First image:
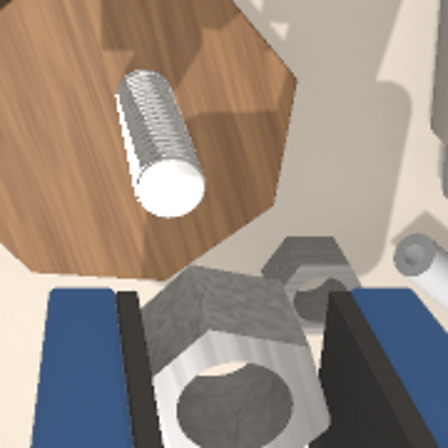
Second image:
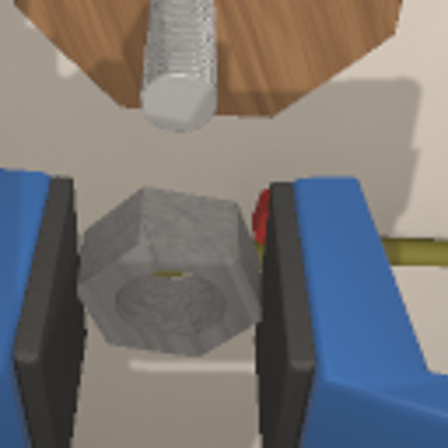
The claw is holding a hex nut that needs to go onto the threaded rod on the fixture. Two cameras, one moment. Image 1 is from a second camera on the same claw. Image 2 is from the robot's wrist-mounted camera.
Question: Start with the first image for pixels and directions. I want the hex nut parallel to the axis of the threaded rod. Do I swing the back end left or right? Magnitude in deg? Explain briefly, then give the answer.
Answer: Leading end at (213, 334)
10 mm back along its center line: (239, 424)
If it were straight, that would be at (238, 424)
The difference has a component of 0.1 px right
At about 11.33 px/mm, that's 0.1 / 11.33 = 0.0 mm
Its back end leans asin(0.0 / 10) = 0° that way
=> 0°
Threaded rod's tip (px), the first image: (171, 188)
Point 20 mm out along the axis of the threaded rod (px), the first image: (202, 296)
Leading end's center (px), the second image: (173, 245)
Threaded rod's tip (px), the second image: (178, 104)
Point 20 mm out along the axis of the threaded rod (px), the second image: (174, 211)
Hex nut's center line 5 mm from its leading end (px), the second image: (171, 280)
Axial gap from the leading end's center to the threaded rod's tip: 25.4 mm
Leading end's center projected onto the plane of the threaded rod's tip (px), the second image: (178, 104)
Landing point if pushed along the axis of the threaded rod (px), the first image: (170, 188)
